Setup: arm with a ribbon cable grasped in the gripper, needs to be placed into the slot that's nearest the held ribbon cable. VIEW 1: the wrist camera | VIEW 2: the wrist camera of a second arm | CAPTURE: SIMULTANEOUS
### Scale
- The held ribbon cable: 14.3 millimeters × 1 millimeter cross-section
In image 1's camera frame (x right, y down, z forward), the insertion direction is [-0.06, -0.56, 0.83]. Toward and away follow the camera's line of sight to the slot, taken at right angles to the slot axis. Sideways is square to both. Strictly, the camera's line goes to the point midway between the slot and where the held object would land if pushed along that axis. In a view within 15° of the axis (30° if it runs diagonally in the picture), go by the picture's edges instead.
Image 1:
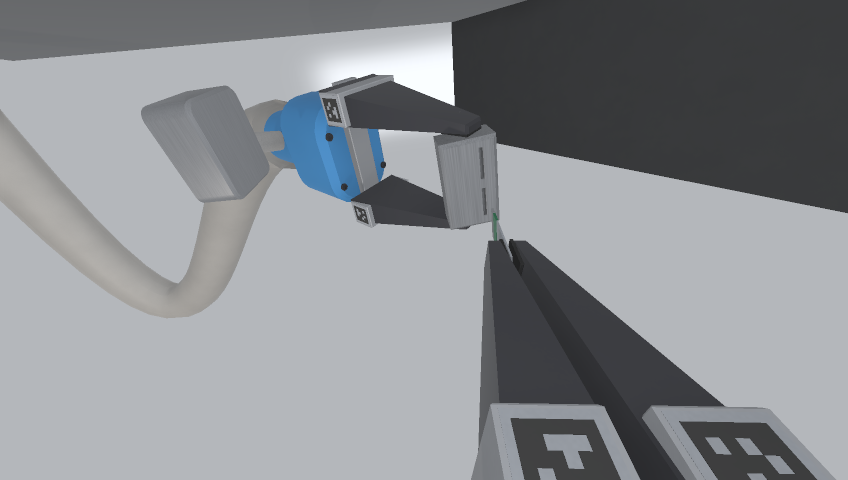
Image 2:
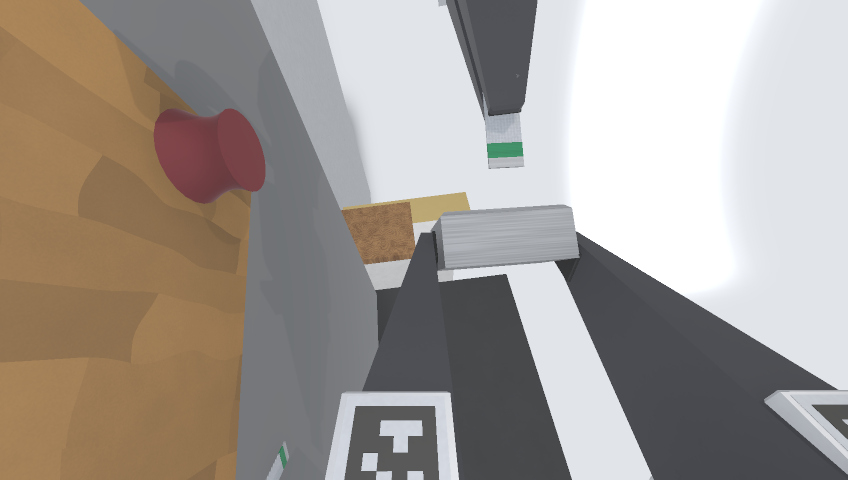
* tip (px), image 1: [492, 222]
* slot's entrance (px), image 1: [484, 202]
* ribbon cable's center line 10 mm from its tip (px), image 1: [497, 235]
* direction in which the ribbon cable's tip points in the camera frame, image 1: [0.03, -0.58, 0.82]
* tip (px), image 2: [506, 167]
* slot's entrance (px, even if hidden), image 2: [511, 217]
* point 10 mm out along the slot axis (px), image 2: [508, 193]
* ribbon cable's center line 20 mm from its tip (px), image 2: [502, 118]
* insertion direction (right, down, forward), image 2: [0.08, 0.99, -0.13]
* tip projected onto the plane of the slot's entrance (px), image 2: [512, 216]
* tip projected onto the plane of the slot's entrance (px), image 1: [481, 202]
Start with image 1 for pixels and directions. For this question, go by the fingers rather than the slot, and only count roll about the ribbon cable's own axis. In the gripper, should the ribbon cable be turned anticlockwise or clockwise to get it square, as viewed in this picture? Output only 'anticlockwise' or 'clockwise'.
clockwise
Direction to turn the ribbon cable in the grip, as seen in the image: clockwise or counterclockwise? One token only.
clockwise
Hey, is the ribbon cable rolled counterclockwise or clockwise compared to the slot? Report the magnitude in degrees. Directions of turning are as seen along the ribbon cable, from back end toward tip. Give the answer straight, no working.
0°
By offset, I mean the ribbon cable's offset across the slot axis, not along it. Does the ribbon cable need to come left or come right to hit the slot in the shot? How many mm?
Right, 1.6 mm
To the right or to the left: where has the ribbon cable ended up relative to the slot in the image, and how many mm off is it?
To the left, 1.6 mm
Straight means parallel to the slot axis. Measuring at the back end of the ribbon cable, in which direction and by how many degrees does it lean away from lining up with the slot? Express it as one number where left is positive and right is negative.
+5°
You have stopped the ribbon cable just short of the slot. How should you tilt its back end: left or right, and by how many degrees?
Right, 5°
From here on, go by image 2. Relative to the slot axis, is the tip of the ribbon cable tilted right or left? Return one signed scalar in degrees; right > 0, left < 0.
-2
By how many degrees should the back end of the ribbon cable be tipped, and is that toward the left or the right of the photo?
2°, toward the left.
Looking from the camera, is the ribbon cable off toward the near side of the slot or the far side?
Near side
